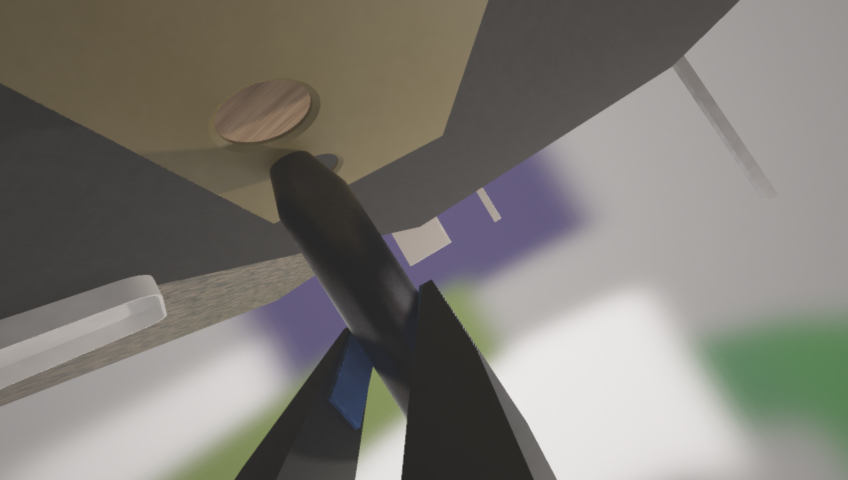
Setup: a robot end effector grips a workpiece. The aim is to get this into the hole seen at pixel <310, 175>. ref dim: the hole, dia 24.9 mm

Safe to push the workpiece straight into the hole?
No. Tilt the workpiece's rear end 3.3° to the left, pivoting on its tip. Move the workpiece 4.2 mm to the right and 16.0 mm away from the viewer. Then push it straight in.
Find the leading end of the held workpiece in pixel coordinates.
(291,165)
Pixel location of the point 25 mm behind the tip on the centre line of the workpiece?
(330,226)
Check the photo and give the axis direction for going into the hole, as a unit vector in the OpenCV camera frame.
[-0.50, -0.86, 0.07]
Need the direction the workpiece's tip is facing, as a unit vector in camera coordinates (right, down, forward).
[-0.55, -0.83, 0.07]
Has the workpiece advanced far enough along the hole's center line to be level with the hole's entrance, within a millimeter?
Yes
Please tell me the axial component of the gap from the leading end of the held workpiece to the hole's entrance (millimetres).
0.6
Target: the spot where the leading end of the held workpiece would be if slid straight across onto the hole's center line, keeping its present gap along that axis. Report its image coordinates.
(311,176)
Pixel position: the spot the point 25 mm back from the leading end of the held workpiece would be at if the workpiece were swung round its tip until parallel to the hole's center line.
(327,228)
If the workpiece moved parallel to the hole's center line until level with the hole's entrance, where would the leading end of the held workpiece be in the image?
(290,163)
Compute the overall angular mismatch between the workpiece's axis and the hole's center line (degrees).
3.5
